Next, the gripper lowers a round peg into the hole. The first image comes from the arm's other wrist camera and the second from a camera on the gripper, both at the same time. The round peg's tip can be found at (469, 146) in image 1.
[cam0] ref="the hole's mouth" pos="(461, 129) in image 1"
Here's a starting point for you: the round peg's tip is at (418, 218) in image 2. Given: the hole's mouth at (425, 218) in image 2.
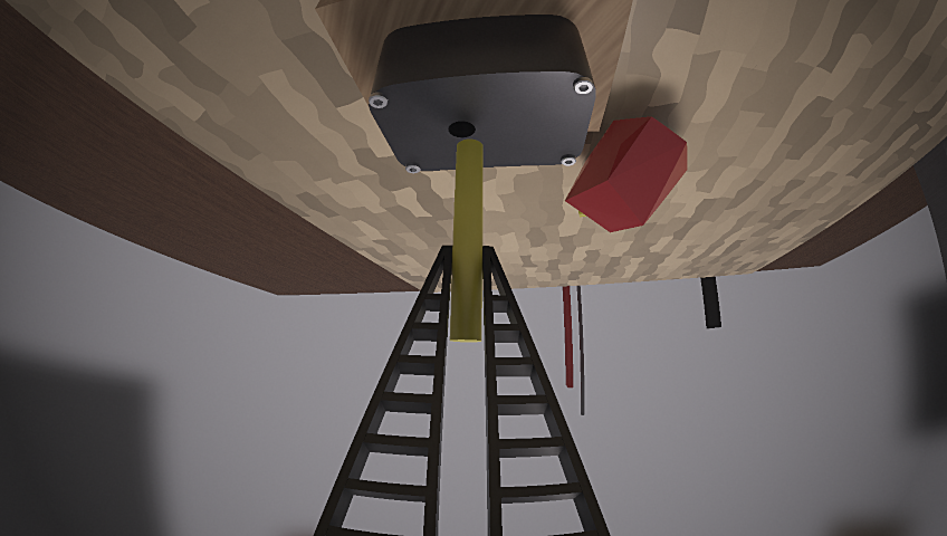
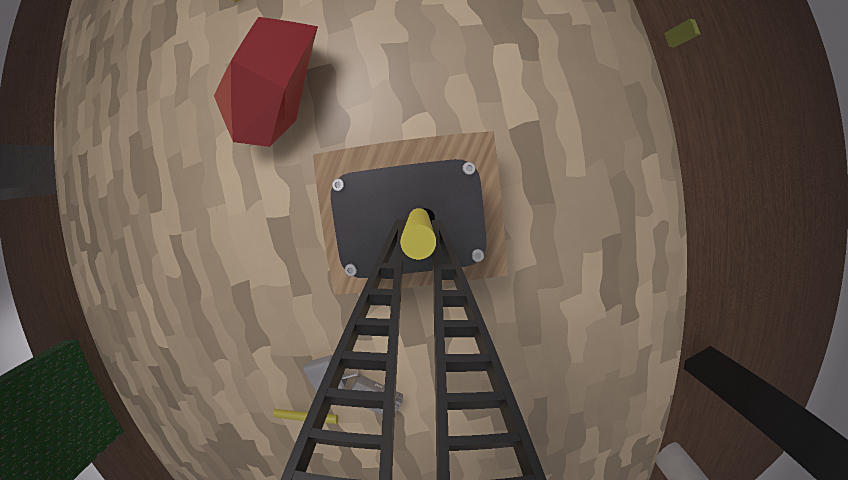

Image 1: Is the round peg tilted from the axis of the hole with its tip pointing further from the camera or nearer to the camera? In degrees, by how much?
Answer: further, 0.1°
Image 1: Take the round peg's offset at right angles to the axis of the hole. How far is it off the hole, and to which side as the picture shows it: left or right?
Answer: 3.2 mm to the right
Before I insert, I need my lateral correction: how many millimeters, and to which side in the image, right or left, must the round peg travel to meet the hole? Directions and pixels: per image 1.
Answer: 3.2 mm, left
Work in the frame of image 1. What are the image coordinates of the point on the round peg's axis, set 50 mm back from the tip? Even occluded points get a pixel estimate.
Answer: (466, 278)
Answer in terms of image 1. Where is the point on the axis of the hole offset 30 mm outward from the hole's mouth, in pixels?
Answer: (460, 199)
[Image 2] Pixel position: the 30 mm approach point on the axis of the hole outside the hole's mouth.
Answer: (425, 224)
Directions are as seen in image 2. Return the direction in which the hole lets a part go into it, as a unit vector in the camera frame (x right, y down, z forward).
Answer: [0.00, -0.16, 0.99]
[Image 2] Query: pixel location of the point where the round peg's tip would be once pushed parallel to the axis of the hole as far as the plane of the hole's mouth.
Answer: (419, 216)
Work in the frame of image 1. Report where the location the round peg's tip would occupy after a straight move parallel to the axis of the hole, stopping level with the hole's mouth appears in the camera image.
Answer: (470, 130)
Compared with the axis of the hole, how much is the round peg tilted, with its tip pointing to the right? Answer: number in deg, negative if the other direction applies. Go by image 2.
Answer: -0.7
